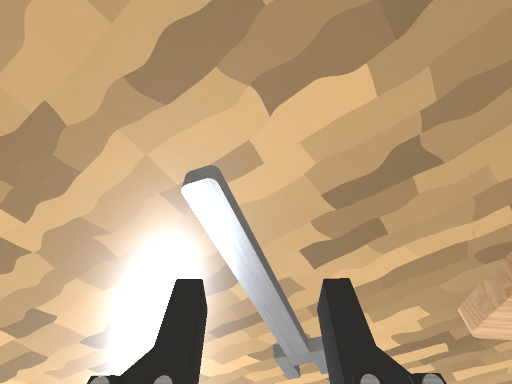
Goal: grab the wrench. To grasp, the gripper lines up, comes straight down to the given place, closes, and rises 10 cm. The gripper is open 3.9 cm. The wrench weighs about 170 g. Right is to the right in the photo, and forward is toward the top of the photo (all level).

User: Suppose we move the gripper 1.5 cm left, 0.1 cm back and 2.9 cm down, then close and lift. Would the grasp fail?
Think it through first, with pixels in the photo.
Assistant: Open fingertips: (176, 237) and (270, 236)
Their height above the table: 0.5 cm
Way in: clear.
The fingers overlap it by 0.3 cm from their tips.
Width at the pads: 2.1 cm
Once gripped, the pads press on it head-on.
Weight: about 170 g
Center of mass: (275, 309), 5.8 cm horizontally from the middle of where it's gripped
The pads can hold that.
Answer: No.

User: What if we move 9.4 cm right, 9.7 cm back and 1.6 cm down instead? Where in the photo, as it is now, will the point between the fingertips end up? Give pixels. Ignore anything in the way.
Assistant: (424, 370)

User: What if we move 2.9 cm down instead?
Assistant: (261, 233)

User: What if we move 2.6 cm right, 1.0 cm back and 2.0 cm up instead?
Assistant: (348, 369)
